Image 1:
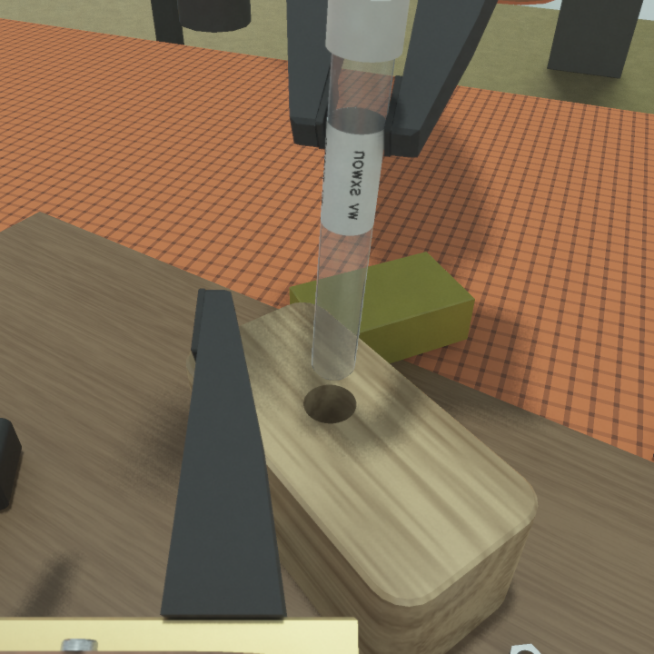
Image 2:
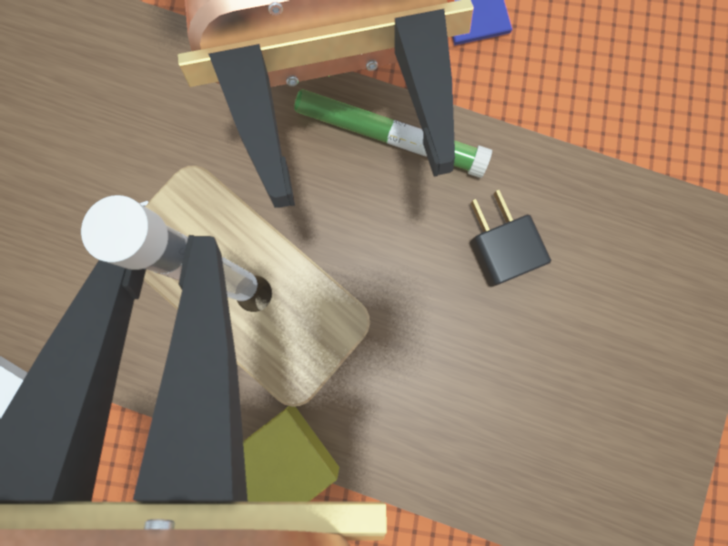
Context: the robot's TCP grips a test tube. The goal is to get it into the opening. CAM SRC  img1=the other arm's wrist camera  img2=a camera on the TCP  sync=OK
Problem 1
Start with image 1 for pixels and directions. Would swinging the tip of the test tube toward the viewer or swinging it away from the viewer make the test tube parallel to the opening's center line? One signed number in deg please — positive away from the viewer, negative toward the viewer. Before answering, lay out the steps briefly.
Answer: Tip at (332, 365)
50 mm back along its center line: (347, 213)
If it were straight, that would be at (337, 207)
The difference has a component of 5.9 px toward the viewer
At about 2.21 px/mm, that's 5.9 / 2.21 = 2.7 mm
Its back end leans asin(2.7 / 50) = 3° that way, so its tip points away from the viewer
Answer: -3

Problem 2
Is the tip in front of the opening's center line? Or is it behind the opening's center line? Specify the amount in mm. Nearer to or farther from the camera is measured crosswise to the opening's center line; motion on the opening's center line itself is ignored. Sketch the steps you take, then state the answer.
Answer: Image 1: tip at (332, 365), opening at (330, 403)
Image 2: tip at (242, 285), opening at (253, 293)
Let g be the gap along the axis, d the offset away from image 1's camera, and s the offset to the right in image 1
s ≈ 0.6 mm
In image 1 it looks 10.5 mm out along the axis: 0.69 g + 0.73 d = 10.5
In image 2 it looks -1.5 mm across the axis (down is positive): 0.87 d + 0.5 s = -1.5
Solving: g = 17.4 mm, d = -2.1 mm
Answer: In front, 2.1 mm

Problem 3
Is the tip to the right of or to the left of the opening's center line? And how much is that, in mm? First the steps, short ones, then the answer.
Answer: Tip at (332, 365), opening at (330, 403)
Gap along the axis ≈ 17.3 mm
Pushed straight in, it lands at (331, 408)
Its miss has a component of 2.0 px to the right
Scale that way ≈ 3.37 px/mm
Offset = 2.0 / 3.37 = 0.6 mm
Answer: Right, 0.6 mm

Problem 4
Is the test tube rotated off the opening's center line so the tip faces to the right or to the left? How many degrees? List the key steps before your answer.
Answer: Tip at (332, 365)
50 mm back along its center line: (347, 213)
If it were straight, that would be at (337, 207)
The difference has a component of 10.7 px to the right
At about 4.38 px/mm, that's 10.7 / 4.38 = 2.4 mm
Its back end leans asin(2.4 / 50) = 3° that way, so its tip points to the left
Answer: Left, 3°
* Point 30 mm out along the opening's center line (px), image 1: (331, 326)
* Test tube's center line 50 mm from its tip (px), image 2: (195, 264)
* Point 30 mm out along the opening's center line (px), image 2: (237, 287)
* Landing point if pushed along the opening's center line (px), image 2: (251, 289)

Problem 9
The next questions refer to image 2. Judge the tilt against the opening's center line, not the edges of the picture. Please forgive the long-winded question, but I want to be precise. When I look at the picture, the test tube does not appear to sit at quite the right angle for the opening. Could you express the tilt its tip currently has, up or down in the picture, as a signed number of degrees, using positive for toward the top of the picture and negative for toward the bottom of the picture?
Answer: -2°
